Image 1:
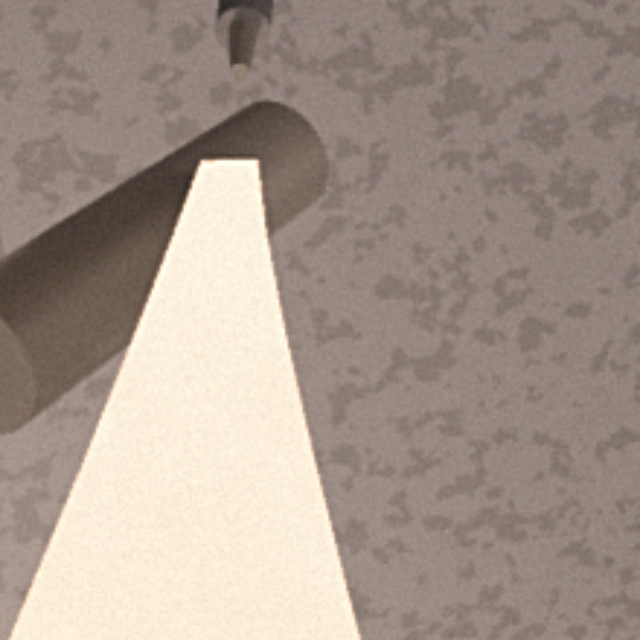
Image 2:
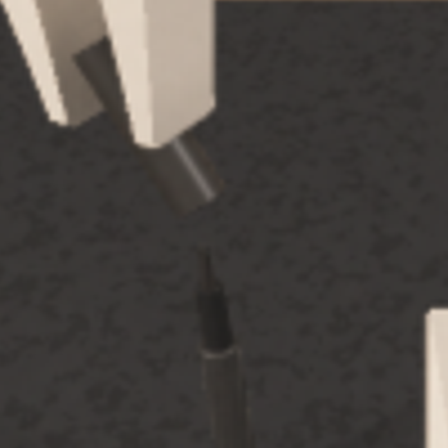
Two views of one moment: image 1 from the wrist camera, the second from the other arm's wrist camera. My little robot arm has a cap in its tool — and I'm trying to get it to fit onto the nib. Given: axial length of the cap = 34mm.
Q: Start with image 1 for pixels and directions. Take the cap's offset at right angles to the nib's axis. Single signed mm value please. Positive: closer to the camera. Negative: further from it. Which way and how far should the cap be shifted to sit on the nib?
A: 2
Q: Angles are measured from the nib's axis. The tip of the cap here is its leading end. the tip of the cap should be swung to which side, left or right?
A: left
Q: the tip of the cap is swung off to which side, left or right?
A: right
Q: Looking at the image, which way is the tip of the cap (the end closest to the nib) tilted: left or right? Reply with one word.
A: right
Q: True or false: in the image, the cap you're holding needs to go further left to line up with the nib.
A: True
